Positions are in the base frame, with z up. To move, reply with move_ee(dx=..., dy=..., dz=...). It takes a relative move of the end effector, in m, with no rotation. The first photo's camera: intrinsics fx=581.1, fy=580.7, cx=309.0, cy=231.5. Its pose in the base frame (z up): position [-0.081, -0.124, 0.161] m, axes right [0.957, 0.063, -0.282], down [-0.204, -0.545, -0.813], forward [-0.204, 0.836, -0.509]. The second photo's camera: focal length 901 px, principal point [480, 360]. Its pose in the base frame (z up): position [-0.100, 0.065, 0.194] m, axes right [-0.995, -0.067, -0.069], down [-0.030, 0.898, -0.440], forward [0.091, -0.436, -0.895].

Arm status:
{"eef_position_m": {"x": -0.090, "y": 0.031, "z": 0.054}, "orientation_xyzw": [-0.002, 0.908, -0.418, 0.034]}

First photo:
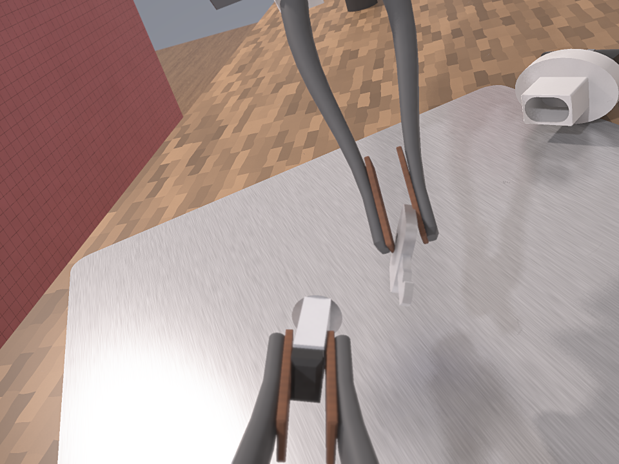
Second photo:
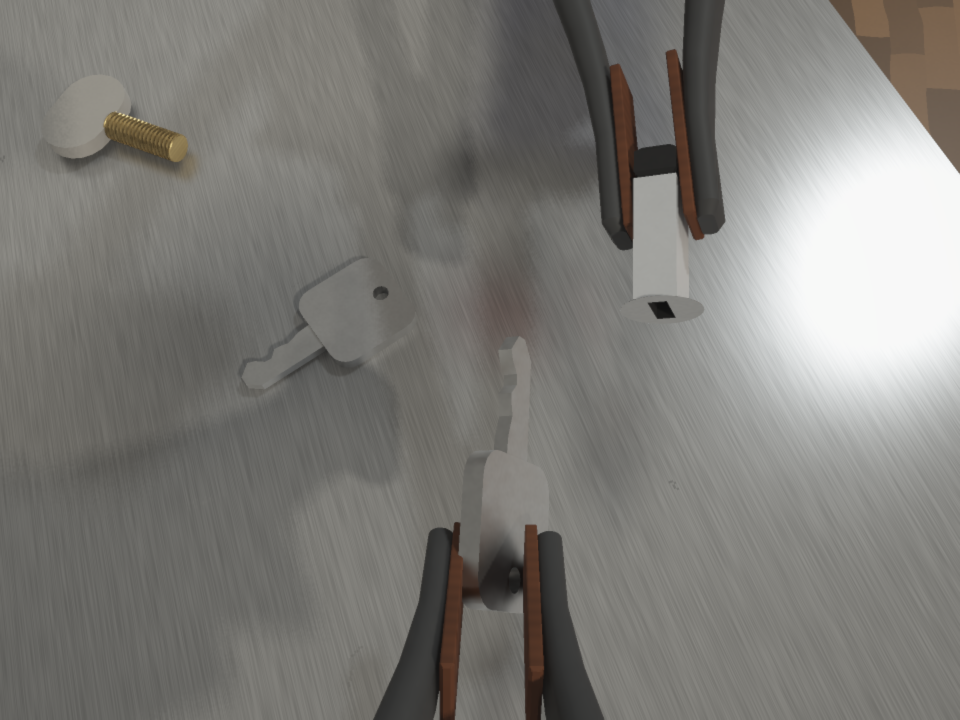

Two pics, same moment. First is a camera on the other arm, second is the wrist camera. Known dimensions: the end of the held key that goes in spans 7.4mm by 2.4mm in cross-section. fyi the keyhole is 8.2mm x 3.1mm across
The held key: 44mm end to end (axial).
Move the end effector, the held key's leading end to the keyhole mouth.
move_ee(dx=-0.024, dy=-0.004, dz=0.003)
